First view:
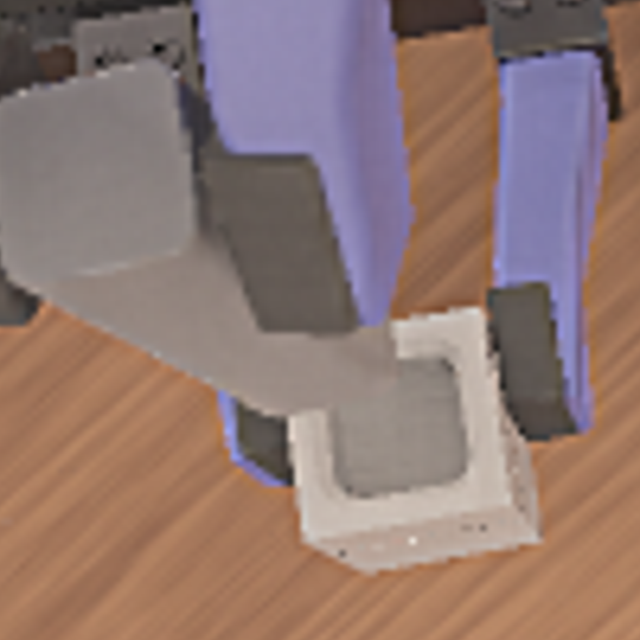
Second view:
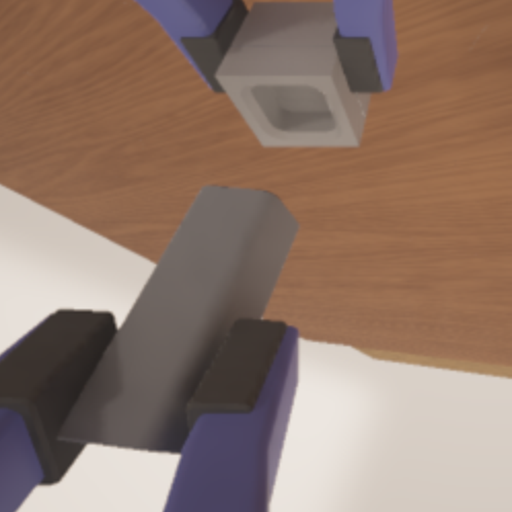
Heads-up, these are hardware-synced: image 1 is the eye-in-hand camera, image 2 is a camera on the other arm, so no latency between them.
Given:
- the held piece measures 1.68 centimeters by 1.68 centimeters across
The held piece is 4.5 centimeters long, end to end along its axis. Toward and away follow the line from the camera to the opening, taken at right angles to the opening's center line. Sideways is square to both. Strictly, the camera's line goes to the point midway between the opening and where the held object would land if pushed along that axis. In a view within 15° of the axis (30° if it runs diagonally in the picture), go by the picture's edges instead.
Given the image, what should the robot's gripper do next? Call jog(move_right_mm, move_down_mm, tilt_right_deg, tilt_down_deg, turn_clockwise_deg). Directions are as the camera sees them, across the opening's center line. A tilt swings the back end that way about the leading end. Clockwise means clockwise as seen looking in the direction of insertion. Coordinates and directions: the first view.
jog(0.6, 2.4, 6, -1, 0)

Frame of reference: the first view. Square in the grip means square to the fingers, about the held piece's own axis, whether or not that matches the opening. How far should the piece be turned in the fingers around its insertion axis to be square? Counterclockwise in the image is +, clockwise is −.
-12°

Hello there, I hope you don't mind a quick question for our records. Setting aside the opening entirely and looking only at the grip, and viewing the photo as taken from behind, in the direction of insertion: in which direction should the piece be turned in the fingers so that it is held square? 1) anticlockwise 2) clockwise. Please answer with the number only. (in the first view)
2
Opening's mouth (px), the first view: (392, 422)
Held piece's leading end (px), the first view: (321, 336)
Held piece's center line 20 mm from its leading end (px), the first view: (237, 277)
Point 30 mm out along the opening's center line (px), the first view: (324, 355)
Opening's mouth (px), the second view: (293, 114)
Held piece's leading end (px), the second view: (253, 207)
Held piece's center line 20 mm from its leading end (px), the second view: (210, 295)
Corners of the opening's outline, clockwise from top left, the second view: (243, 89), (317, 89), (338, 136), (273, 136)
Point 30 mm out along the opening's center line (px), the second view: (258, 213)
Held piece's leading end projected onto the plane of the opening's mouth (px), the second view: (290, 108)
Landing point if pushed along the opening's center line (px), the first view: (389, 405)
